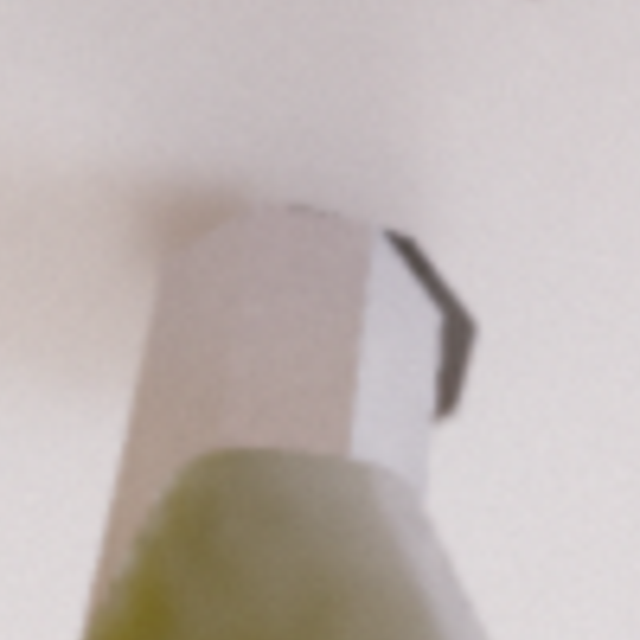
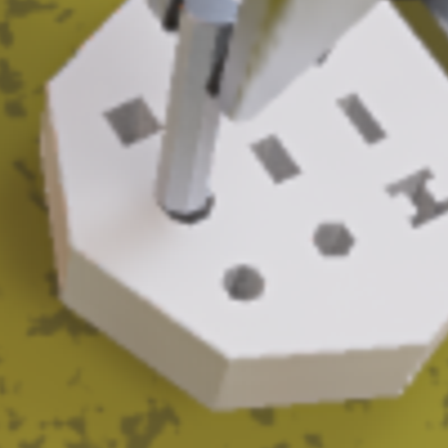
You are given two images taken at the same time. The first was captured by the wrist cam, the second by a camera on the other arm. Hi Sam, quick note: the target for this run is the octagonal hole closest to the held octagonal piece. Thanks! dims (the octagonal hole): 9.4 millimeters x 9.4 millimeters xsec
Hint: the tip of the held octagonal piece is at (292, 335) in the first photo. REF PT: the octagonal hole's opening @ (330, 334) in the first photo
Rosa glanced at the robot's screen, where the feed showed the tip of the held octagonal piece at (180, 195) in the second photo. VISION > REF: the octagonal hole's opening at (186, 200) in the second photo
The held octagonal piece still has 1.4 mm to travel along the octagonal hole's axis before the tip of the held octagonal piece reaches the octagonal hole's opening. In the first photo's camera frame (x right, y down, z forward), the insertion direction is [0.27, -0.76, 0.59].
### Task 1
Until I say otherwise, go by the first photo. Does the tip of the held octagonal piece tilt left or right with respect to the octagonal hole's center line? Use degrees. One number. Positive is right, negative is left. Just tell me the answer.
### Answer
-6
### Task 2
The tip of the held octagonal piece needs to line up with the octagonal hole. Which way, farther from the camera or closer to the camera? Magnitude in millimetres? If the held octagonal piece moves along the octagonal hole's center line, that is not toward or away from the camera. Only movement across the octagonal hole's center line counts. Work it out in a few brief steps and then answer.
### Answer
The first photo: tip at (292, 335), octagonal hole at (330, 334)
The second photo: tip at (180, 195), octagonal hole at (186, 200)
Let g be the gap along the axis, d the offset away from the first photo's camera, and s the offset to the right in the first photo
s ≈ -1.2 mm
In the first photo it looks 0.5 mm out along the axis: 0.66 g + 0.75 d + 0.01 s = 0.5
In the second photo it looks 0.6 mm out along the axis: 0.52 g - 0.69 d + 0.5 s = 0.6
Solving: g = 1.5 mm, d = -0.6 mm
=> Farther, 0.6 mm
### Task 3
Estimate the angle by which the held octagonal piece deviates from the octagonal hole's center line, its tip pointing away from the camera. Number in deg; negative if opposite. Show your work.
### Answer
If it were straight, the held octagonal piece would be seen about 42° from end-on
It's seen about 27° from end-on
Its tail end leans 42 - 27 = 15° closer to the camera, so its tip points farther from the camera
=> +15
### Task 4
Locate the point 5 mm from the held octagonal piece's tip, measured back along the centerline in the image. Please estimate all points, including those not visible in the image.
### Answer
(281, 409)
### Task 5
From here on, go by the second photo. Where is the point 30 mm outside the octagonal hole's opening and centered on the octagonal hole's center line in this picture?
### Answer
(211, 106)
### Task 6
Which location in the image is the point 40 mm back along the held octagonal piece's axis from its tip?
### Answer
(210, 14)
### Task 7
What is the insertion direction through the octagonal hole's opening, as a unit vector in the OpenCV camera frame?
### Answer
[-0.01, 0.47, 0.88]
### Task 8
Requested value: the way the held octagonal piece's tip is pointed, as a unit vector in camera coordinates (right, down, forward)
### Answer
[-0.02, 0.69, 0.72]
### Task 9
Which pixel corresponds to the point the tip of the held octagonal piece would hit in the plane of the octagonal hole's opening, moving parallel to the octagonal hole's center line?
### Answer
(179, 199)
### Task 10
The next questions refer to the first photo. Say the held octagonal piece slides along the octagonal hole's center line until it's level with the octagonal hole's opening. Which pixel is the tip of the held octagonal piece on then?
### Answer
(302, 309)
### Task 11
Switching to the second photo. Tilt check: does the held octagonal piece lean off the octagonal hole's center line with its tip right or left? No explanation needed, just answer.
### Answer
Right
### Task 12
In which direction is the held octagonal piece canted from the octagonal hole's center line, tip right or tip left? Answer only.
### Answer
Right
